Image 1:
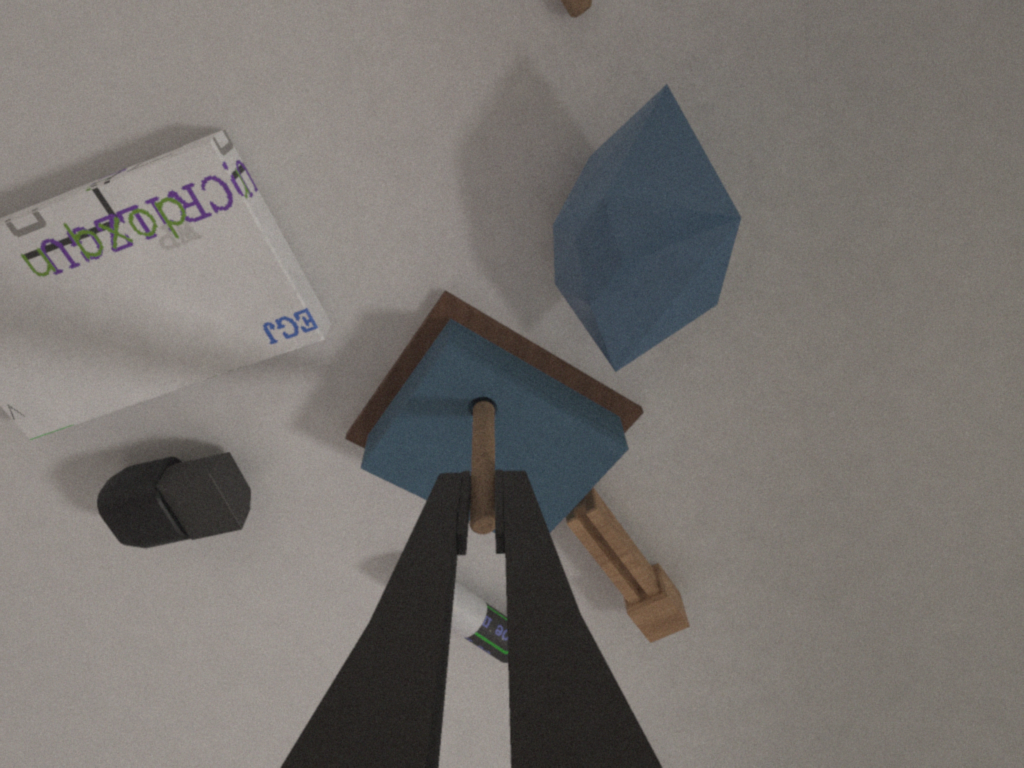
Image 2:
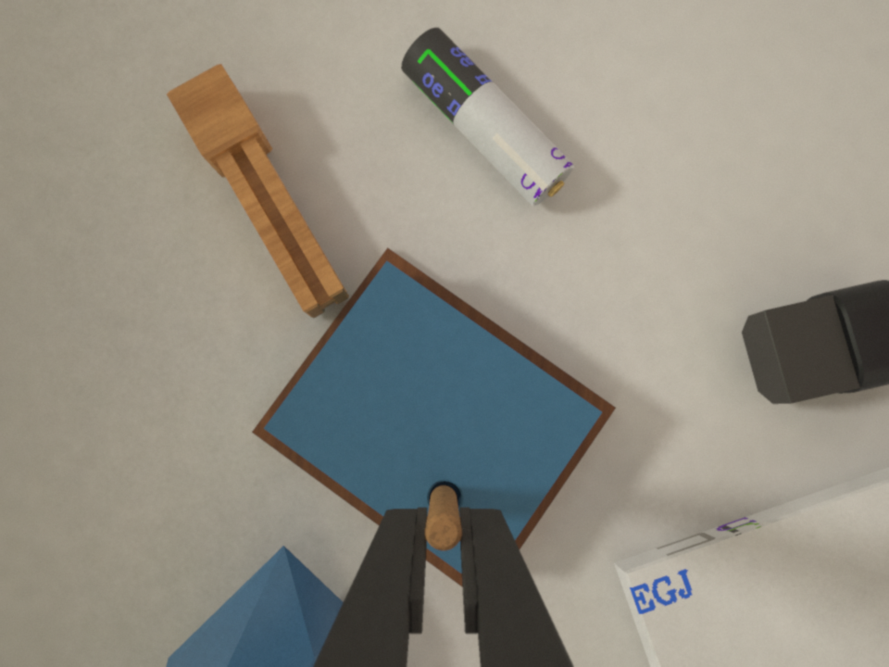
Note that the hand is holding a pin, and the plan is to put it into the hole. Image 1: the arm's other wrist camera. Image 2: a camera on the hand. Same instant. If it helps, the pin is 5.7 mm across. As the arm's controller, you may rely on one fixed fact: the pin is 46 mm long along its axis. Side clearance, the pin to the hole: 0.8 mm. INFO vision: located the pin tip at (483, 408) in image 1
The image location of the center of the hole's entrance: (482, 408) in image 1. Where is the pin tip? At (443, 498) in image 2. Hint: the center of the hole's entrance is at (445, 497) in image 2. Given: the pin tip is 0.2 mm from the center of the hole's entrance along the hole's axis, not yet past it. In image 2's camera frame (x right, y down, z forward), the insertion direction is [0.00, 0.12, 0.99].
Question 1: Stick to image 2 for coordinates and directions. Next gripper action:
It's lined up and straight, so slide it straight in.
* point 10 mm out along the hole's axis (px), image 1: (482, 430)
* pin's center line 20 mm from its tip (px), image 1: (483, 453)
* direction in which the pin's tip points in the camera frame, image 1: [-0.03, -0.52, 0.85]
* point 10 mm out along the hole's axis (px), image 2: (445, 503)
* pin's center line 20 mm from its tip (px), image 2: (443, 510)
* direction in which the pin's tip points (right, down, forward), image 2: [0.00, 0.12, 0.99]
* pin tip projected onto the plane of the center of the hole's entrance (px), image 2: (443, 498)
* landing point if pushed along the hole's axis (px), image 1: (483, 408)
